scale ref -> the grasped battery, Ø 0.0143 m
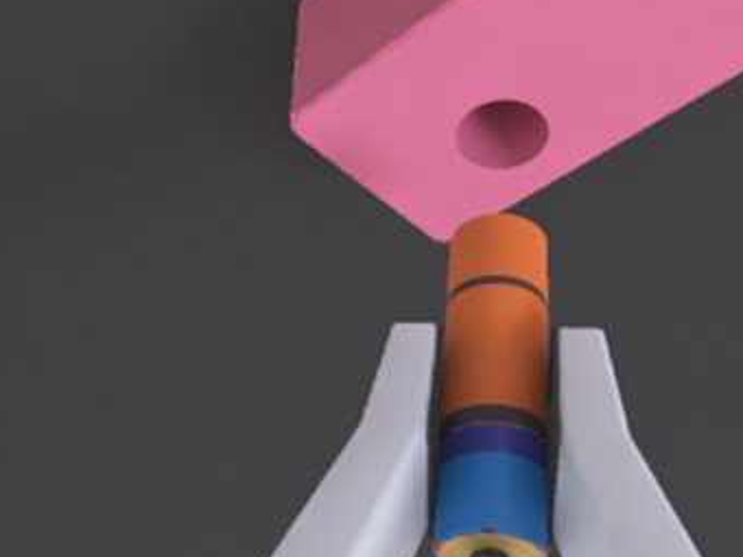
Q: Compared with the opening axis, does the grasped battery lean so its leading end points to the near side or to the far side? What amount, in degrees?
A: near side, 1 degree

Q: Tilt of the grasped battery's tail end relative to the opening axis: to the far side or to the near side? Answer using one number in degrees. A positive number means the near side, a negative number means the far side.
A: -1

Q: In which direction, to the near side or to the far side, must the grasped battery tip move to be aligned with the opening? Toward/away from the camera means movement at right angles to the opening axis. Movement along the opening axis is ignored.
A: far side

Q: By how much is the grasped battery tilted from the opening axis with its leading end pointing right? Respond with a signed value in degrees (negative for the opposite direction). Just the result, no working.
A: 4

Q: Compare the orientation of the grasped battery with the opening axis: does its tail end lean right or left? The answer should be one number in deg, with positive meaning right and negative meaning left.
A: -4

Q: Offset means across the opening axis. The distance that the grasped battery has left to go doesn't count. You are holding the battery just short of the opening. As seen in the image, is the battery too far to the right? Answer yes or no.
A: No

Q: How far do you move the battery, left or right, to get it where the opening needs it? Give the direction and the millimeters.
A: 1.8 mm right

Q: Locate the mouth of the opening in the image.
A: (502, 135)

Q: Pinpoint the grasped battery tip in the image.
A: (498, 243)

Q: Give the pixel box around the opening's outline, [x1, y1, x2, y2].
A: [455, 99, 549, 169]

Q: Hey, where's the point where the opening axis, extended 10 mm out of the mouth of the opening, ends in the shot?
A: (505, 179)

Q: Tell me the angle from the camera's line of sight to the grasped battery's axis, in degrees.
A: 51 degrees

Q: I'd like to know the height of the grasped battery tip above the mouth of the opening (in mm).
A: 26.6 mm

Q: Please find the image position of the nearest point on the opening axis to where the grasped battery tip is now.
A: (511, 258)

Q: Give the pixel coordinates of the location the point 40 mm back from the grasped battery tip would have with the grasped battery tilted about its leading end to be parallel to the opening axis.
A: (513, 479)

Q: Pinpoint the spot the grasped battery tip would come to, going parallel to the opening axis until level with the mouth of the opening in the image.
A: (490, 119)

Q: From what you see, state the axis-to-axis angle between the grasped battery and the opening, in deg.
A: 4 degrees
